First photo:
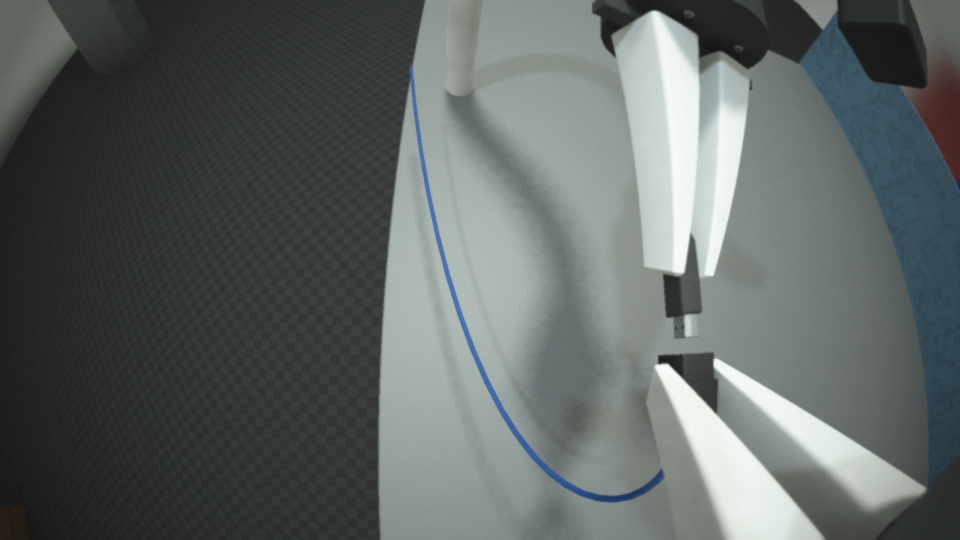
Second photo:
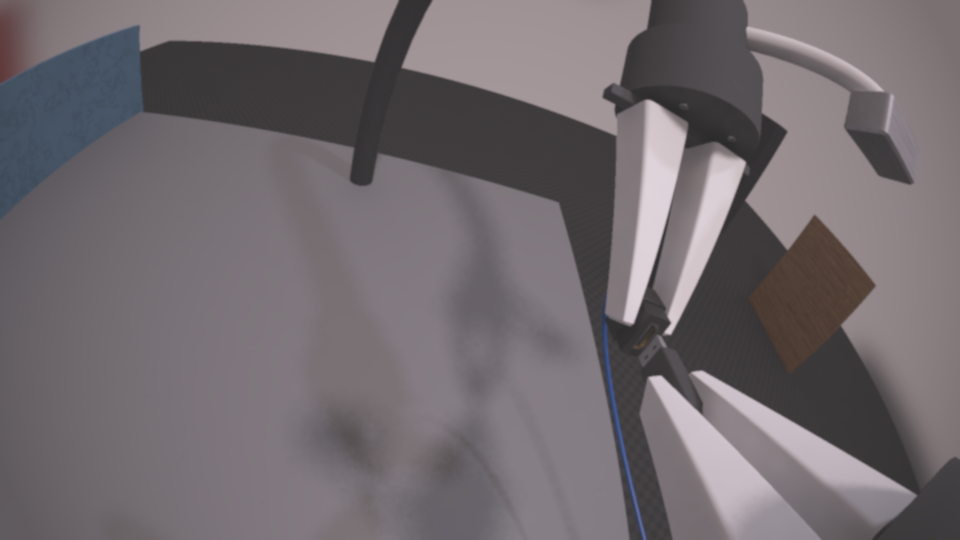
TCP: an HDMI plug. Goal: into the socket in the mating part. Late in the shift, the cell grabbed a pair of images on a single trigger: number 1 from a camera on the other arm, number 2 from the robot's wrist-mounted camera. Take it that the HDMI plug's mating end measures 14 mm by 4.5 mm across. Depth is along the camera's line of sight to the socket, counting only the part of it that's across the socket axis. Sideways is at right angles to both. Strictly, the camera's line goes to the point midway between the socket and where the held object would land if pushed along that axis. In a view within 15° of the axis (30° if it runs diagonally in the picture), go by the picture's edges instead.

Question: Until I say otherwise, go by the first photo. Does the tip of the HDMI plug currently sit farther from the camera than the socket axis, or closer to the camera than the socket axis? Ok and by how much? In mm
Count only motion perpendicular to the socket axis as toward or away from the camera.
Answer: 0.0 mm

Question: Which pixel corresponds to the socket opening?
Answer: (684, 353)

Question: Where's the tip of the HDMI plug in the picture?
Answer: (684, 338)

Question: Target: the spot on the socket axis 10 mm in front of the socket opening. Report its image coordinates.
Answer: (684, 328)

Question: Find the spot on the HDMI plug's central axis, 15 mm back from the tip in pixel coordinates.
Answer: (682, 300)

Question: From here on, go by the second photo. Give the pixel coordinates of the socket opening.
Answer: (646, 337)

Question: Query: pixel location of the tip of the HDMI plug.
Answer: (650, 346)

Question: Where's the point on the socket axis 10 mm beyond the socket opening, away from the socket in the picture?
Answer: (653, 352)

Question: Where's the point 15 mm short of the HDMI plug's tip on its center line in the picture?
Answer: (662, 371)

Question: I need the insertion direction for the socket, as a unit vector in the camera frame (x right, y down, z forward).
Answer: [-0.01, -0.52, 0.85]

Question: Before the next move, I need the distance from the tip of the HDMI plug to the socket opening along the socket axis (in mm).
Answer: 6.3

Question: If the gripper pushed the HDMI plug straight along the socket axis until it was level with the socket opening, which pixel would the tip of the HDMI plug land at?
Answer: (646, 337)

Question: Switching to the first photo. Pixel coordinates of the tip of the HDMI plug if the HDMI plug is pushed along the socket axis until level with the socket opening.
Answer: (684, 353)
